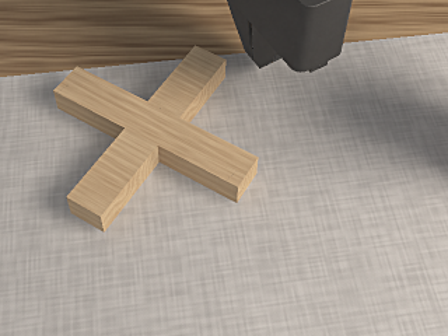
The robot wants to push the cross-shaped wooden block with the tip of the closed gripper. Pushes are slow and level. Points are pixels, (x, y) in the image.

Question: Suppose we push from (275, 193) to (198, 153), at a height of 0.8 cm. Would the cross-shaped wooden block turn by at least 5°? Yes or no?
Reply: No
